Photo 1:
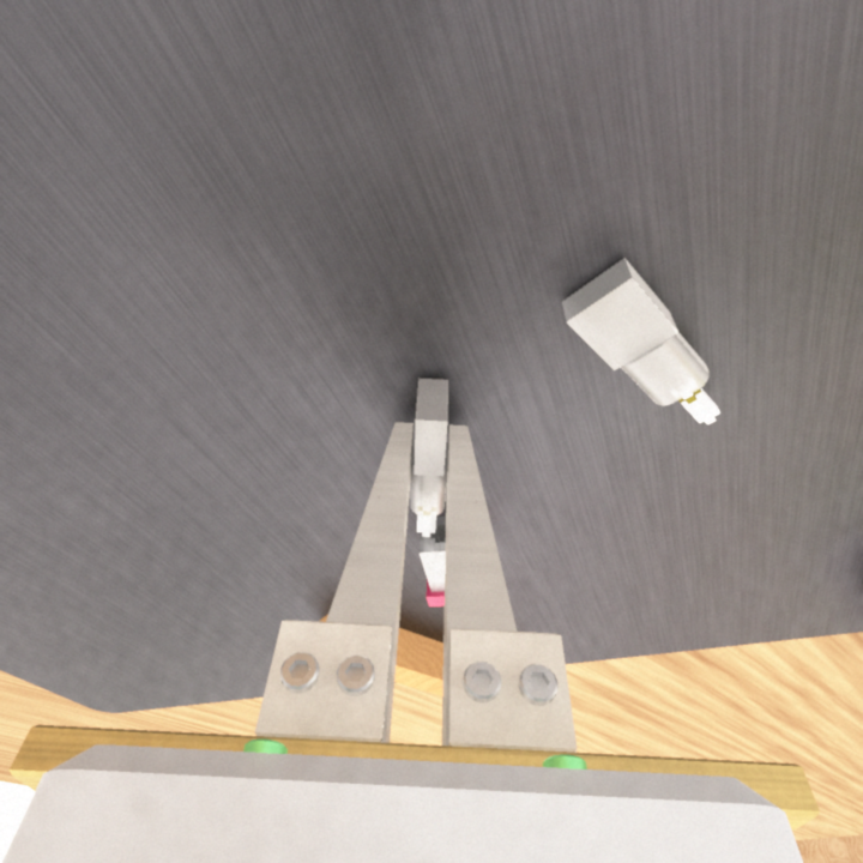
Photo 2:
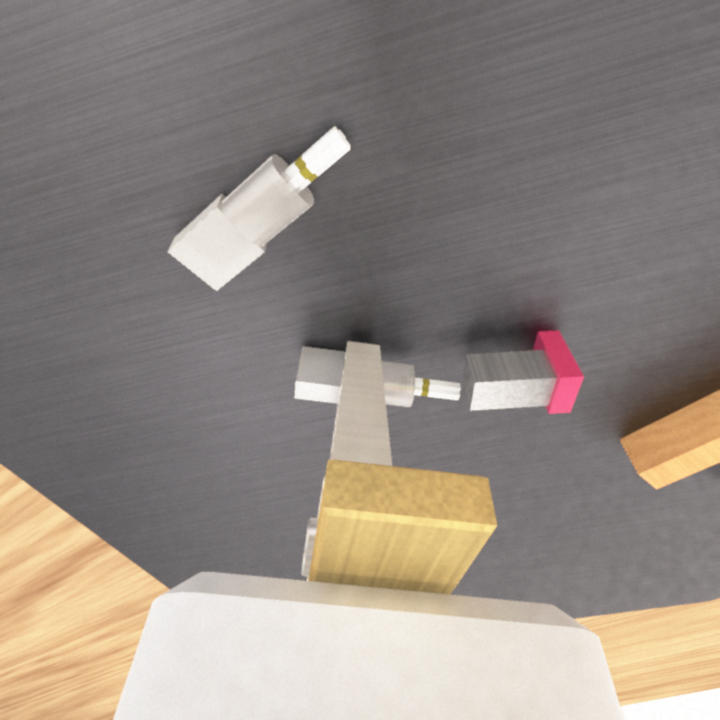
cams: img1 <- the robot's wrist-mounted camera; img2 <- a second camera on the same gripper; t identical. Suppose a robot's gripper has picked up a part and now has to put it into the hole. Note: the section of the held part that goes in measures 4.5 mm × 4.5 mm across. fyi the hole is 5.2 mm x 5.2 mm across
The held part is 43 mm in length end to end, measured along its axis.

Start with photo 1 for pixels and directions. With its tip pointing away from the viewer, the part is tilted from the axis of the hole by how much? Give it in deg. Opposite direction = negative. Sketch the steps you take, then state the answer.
Tip at [426, 529]
30 mm back along its center line: [430, 444]
If it were straight, that would be at [403, 452]
The difference has a component of 2.5 px away from the viewer
At about 3.42 px/mm, that's 2.5 / 3.42 = 0.7 mm
Its rear end leans asin(0.7 / 30) = 1° that way, so its tip points toward the viewer
Final answer: -1
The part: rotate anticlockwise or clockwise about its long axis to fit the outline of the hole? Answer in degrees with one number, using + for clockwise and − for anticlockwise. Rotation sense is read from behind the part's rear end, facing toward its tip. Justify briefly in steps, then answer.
Across its tip, its midline runs from [417, 529] to [435, 530]
Matched to the hole, that would run from [417, 529] to [435, 530]
So it's rolled about 0°
Final answer: 0
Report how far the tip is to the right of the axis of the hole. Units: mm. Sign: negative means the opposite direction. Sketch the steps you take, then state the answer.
Tip at [426, 529], hole at [440, 533]
Gap along the axis ≈ 2.4 mm
Pushed straight in, it lands at [427, 535]
Its miss has a component of 12.4 px to the left
Scale that way ≈ 3.93 px/mm
Offset = 12.4 / 3.93 = 3.2 mm
Final answer: -3.2
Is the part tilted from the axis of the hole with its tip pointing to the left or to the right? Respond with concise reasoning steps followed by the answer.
Tip at [426, 529]
30 mm back along its center line: [430, 444]
If it were straight, that would be at [403, 452]
The difference has a component of 27.6 px to the right
At about 4.64 px/mm, that's 27.6 / 4.64 = 5.9 mm
Its rear end leans asin(5.9 / 30) = 11° that way, so its tip points to the left
Final answer: Left
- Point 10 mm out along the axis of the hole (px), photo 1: [434, 511]
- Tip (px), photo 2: [458, 391]
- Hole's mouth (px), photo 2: [468, 382]
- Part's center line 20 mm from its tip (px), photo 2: [384, 382]
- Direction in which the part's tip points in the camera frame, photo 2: [0.99, 0.13, 0.07]
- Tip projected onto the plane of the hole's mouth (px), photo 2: [467, 391]
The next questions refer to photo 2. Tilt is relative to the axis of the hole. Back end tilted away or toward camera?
toward
